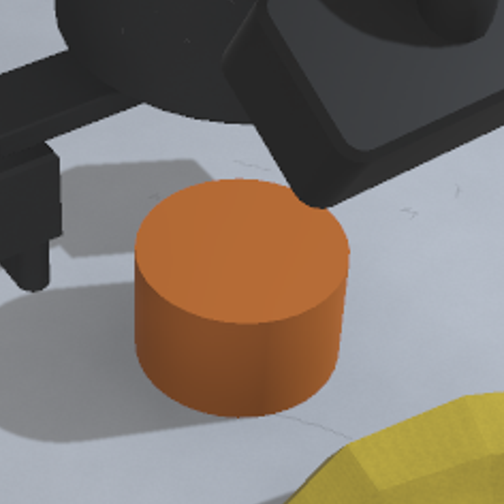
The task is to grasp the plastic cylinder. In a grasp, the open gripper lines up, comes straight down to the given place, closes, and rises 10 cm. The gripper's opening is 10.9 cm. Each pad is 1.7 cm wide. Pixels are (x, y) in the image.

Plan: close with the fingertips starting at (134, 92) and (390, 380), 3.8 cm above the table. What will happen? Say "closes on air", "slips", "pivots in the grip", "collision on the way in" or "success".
closes on air
